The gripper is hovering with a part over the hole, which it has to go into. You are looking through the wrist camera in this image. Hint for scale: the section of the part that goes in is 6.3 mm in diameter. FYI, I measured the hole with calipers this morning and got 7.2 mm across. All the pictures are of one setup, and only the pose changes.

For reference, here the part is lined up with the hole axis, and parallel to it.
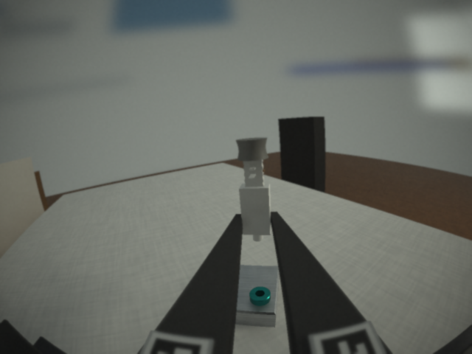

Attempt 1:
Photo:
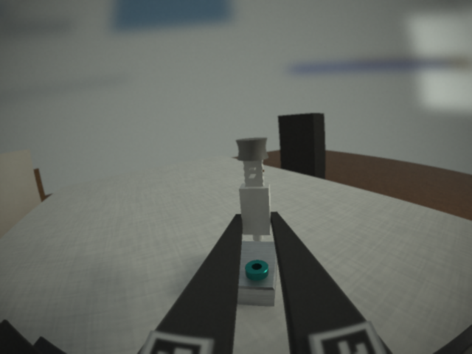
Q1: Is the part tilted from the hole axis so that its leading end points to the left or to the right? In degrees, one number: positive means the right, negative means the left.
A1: 0
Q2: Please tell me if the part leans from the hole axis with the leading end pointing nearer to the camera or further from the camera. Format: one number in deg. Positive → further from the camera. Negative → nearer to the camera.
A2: 0
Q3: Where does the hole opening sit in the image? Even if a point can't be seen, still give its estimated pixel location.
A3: (256, 266)
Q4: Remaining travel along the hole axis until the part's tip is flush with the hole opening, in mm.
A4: 22.6 mm

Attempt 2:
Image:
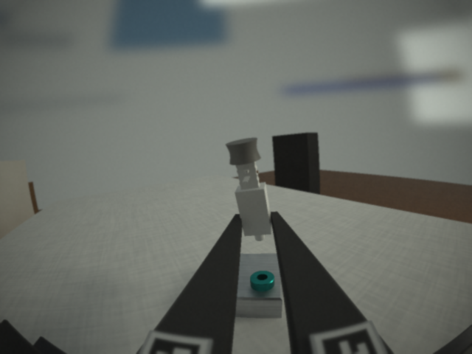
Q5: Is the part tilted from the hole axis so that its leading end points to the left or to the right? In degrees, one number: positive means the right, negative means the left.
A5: +6
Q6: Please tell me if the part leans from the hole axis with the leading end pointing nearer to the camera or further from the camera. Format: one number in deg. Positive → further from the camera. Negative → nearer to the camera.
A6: +9
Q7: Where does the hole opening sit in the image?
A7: (262, 277)
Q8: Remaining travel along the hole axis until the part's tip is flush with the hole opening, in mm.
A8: 25.9 mm
